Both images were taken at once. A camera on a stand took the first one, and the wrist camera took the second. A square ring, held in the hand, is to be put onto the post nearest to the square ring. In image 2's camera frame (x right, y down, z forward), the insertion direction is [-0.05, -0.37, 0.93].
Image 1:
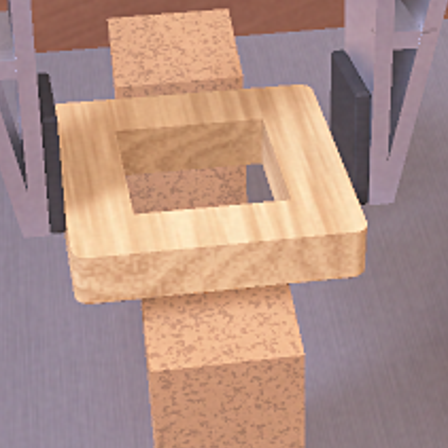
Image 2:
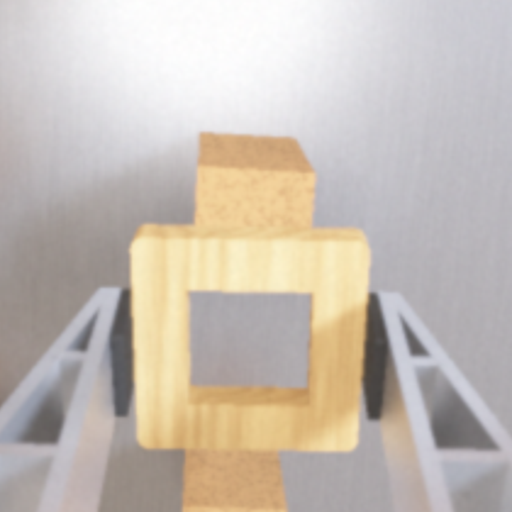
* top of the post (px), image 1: (219, 311)
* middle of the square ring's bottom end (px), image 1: (201, 210)
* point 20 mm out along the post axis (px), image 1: (213, 195)
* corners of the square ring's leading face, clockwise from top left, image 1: (50, 149), (308, 127), (367, 277), (76, 307)
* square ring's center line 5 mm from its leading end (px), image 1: (201, 180)
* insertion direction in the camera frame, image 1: [-0.01, 0.74, 0.67]
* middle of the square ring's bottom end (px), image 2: (249, 332)
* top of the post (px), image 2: (253, 228)
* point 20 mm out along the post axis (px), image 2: (258, 257)
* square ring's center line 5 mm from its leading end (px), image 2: (249, 343)
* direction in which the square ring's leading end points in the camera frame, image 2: [-0.01, -0.44, 0.90]
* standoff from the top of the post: 3 mm
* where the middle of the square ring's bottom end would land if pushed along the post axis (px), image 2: (248, 326)
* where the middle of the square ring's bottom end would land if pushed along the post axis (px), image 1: (202, 228)
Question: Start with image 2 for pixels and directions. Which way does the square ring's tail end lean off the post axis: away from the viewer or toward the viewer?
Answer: away
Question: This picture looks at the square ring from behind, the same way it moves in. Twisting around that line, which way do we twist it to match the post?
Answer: Clockwise.
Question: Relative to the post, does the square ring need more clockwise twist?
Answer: Yes.
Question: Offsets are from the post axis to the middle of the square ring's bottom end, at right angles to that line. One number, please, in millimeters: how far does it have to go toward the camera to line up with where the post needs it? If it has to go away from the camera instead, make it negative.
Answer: +18 mm
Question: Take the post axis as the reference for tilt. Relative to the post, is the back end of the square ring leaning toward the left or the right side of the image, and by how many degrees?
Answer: Toward the left side, 3.1 degrees
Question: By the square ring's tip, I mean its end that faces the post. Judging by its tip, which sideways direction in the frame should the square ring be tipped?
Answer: Left
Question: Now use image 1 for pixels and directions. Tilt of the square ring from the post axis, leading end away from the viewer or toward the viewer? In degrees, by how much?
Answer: 4.6 degrees toward
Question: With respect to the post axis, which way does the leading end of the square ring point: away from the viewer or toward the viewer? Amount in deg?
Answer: 4.6 degrees toward
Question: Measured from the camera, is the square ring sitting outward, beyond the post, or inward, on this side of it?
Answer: Outward
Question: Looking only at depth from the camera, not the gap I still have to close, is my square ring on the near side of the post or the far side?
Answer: It's on the far side.
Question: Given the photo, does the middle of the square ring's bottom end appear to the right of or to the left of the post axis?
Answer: left
